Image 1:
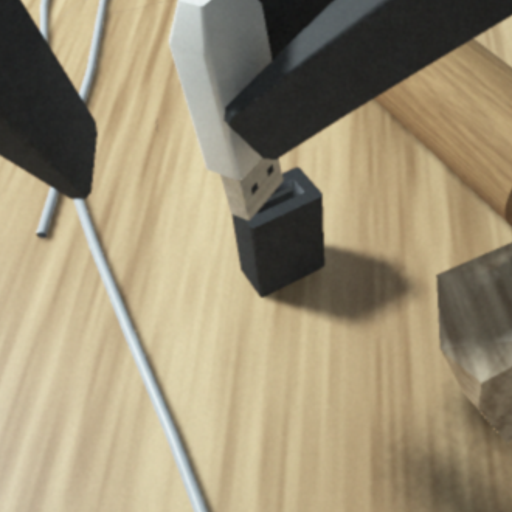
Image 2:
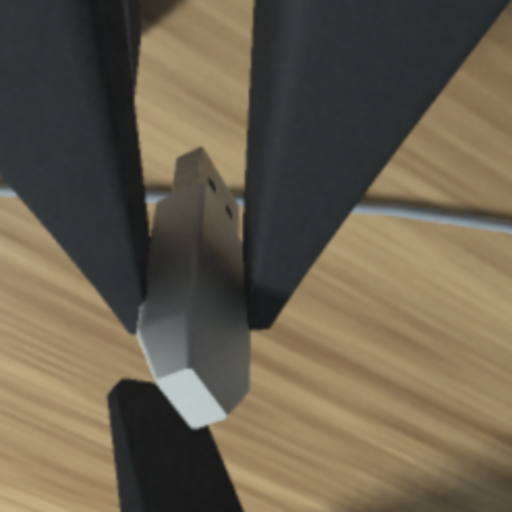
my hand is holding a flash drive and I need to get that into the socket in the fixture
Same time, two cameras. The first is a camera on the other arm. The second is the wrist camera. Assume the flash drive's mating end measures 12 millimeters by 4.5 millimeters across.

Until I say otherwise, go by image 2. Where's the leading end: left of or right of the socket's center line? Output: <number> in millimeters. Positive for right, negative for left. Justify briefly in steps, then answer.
Leading end at [208, 182], socket at [94, 46]
Gap along the axis ≈ 22.3 mm
Pushed straight in, it lands at [206, 115]
Its miss has a component of 117.4 px right
Scale that way ≈ 6.18 px/mm
Offset = 117.4 / 6.18 = 19.0 mm
=> 19.0

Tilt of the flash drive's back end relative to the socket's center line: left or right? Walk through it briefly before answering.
Leading end at [208, 182]
30 mm back along its center line: [198, 315]
If it were straight, that would be at [211, 303]
The difference has a component of 11.8 px left
At about 7.98 px/mm, that's 11.8 / 7.98 = 1.5 mm
Its back end leans asin(1.5 / 30) = 3° that way, so its leading end points right
=> Left

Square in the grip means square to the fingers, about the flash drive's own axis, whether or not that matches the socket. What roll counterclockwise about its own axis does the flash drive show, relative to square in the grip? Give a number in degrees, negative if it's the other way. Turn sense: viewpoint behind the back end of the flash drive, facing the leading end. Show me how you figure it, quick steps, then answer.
Across its leading end, its midline runs from [195, 188] to [222, 176]
Square in the fingers, that would run from [193, 182] to [223, 182]
So it's rolled about 27° counterclockwise
=> 27

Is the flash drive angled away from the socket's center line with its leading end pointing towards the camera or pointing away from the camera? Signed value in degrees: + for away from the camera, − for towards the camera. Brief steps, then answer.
If it were straight, the flash drive would be seen about 29° from end-on
It's seen about 33° from end-on
Its back end leans 33 - 29 = 4° away from the camera, so its leading end points towards the camera
=> -4

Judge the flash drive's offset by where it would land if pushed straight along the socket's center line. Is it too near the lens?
No

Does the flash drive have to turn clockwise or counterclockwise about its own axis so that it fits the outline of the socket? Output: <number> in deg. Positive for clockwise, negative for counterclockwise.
27

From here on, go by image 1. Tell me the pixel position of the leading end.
[257, 197]

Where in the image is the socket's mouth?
[275, 196]

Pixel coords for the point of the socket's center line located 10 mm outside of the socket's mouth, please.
[272, 165]

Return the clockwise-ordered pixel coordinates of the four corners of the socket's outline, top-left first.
[246, 200], [293, 179], [304, 192], [257, 214]

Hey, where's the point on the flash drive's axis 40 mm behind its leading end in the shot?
[214, 15]

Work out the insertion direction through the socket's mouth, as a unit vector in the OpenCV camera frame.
[0.01, 0.67, 0.74]

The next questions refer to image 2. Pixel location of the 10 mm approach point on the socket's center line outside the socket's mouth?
[89, 72]

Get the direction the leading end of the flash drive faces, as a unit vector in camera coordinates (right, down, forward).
[0.07, -0.69, 0.72]

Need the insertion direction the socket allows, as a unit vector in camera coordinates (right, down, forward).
[0.01, -0.65, 0.76]

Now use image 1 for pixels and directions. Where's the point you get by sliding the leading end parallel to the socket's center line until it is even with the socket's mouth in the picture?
[266, 268]
